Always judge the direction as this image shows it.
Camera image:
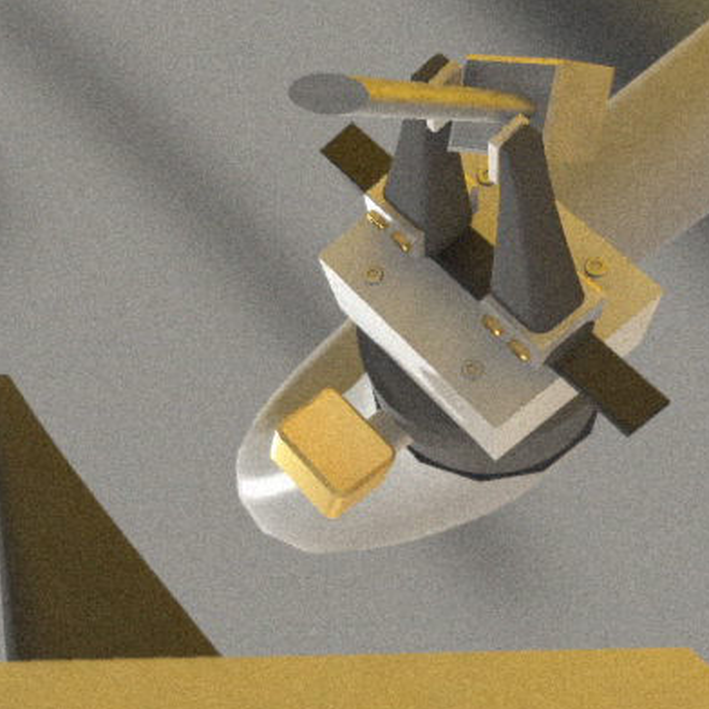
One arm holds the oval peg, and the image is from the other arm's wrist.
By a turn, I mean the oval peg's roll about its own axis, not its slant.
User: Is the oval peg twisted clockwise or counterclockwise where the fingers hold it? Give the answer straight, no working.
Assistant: counterclockwise
